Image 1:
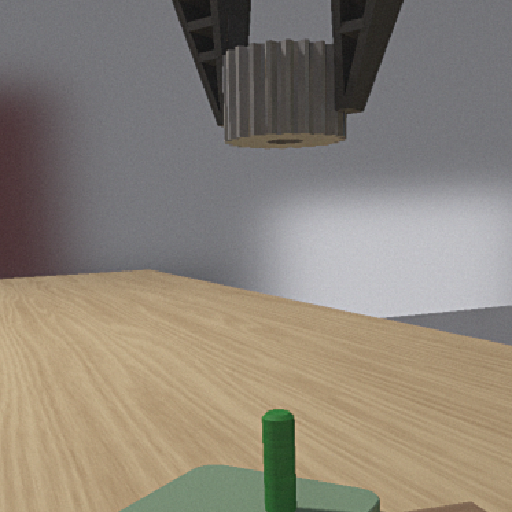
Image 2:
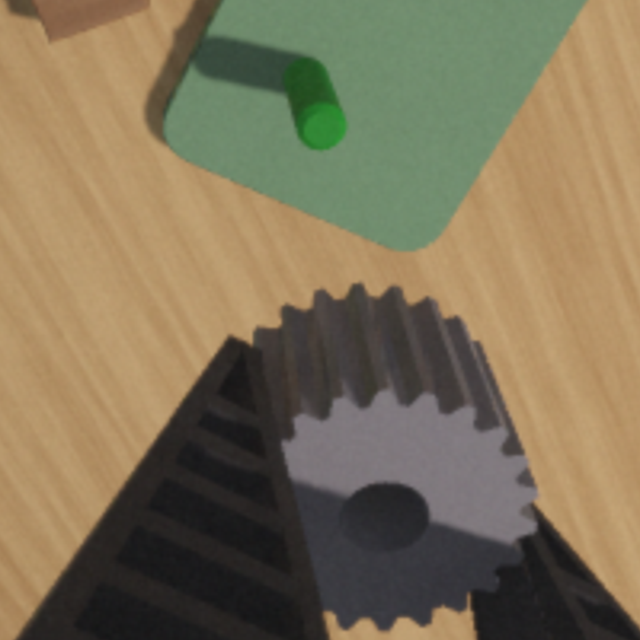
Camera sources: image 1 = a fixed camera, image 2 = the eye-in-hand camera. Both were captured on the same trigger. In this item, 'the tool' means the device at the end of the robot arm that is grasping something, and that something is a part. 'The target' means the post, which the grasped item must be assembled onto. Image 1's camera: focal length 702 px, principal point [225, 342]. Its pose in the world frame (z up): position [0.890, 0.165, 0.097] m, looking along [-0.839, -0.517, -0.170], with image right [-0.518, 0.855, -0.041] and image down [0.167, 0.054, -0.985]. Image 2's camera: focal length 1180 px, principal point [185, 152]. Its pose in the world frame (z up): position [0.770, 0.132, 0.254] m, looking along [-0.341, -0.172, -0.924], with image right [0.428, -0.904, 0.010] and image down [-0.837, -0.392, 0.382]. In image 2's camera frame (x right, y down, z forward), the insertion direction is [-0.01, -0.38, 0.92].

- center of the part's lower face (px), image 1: [285, 141]
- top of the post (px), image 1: [278, 412]
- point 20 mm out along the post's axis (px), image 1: [276, 347]
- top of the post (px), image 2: [322, 129]
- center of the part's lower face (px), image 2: [358, 397]
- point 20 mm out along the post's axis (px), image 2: [335, 170]
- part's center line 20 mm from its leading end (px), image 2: [379, 495]
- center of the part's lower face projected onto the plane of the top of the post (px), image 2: [299, 166]
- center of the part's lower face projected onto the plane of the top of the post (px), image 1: [291, 405]

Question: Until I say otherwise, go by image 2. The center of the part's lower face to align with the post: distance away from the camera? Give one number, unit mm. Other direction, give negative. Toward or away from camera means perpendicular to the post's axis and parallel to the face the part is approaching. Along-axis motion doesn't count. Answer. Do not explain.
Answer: -6

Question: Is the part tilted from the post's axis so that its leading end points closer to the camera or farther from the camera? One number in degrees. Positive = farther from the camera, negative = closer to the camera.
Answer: -1

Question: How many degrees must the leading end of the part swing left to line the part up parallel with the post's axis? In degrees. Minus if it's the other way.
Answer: 1

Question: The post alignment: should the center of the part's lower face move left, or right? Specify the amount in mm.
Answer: right, 6 mm

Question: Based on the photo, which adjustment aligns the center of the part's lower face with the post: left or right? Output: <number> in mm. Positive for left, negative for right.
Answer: -6
